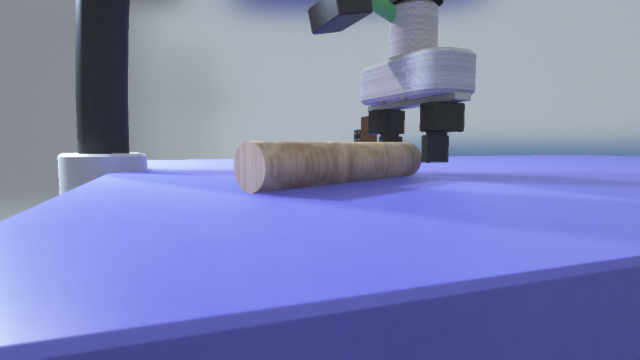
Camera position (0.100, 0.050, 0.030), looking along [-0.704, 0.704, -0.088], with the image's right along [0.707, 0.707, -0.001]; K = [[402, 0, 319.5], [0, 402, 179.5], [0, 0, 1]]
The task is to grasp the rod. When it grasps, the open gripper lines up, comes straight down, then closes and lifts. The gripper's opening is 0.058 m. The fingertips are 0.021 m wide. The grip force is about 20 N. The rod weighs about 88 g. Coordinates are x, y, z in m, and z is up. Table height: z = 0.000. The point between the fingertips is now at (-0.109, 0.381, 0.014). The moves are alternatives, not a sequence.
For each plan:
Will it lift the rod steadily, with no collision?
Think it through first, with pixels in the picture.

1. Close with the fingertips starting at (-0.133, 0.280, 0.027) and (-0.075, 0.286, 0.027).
Open fingertips: (317, 148) and (378, 148)
Their height above the table: 0.027 m
Way in: clear.
The fingers overlap it by 0.005 m from their tips.
They meet a corner or a slope.
That's too steep for friction to hold.
Answer: No

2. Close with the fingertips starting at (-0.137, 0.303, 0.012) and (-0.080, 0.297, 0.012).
Open fingertips: (332, 165) and (383, 168)
Their height above the table: 0.012 m
Way in: clear.
The fingers overlap it by 0.020 m from their tips.
Width at the pads: 0.034 m
Once gripped, the pads press on it about 5° from head-on.
Weight: about 88 g
Center of mass: (344, 162), 0.015 m horizontally from the middle of where it's gripped
The pads can hold that.
Answer: Yes

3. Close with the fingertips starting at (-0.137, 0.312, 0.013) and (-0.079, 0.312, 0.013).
Open fingertips: (340, 164) and (395, 166)
Their height above the table: 0.013 m
Way in: clear.
The fingers overlap it by 0.019 m from their tips.
Width at the pads: 0.032 m
Once gripped, the pads press on it head-on.
Weight: about 88 g
Center of mass: (344, 162), 0.027 m horizontally from the middle of where it's gripped
The pads can hold that.
Answer: Yes
